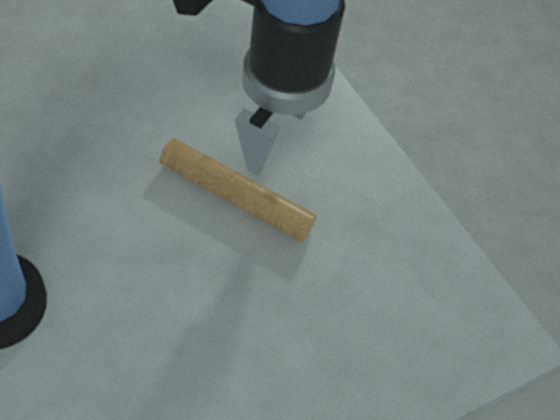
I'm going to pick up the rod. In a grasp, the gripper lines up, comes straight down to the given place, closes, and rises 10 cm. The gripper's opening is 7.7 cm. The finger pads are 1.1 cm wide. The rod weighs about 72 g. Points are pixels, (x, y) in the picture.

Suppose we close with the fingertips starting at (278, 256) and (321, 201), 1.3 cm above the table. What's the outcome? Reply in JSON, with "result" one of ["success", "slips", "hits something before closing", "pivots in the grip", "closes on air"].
{"result": "success"}
